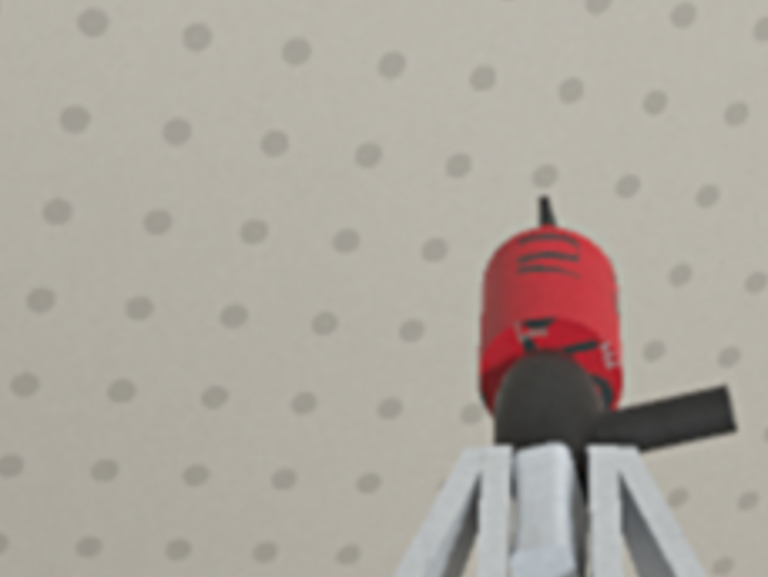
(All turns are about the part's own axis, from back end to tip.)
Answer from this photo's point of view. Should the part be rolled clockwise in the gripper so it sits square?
Yes
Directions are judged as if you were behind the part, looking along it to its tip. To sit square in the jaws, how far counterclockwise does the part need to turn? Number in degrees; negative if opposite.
-15
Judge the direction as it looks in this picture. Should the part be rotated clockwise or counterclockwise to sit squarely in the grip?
Clockwise
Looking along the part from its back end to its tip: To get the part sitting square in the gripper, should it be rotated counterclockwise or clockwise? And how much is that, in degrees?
Clockwise, 15°
